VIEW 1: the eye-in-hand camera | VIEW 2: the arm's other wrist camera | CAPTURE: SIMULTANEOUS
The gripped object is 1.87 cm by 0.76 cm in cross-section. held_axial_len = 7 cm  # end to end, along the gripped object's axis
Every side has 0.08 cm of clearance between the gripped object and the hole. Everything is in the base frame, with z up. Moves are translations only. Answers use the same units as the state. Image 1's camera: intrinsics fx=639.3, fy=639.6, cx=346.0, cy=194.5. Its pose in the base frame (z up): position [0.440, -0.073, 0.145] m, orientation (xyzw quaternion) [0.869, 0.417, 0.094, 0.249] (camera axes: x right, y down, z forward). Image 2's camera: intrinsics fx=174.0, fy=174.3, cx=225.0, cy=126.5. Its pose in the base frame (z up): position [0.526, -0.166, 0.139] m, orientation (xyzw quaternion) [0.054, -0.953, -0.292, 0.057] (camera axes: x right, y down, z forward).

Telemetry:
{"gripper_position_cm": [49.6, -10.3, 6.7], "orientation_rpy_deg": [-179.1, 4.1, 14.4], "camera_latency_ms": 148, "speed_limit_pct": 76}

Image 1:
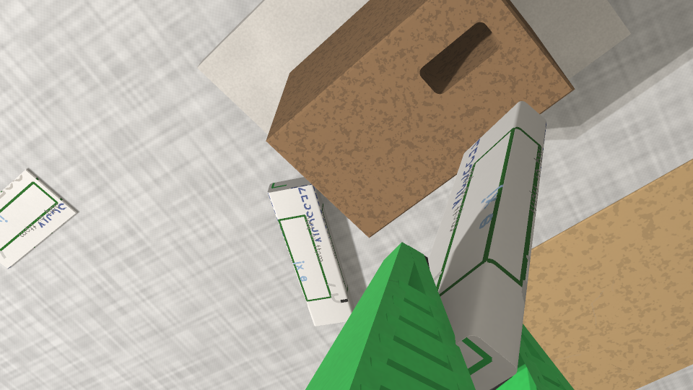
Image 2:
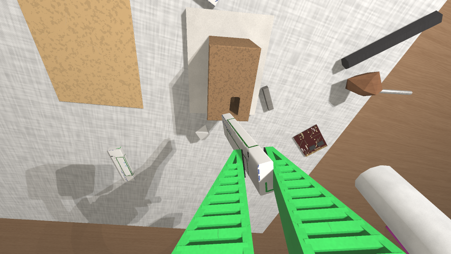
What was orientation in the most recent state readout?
[-179.1, 4.1, 14.4]
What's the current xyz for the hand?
[49.6, -10.3, 6.7]
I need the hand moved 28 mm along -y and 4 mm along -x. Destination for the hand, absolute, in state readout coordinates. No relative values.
[49.2, -13.1, 6.7]
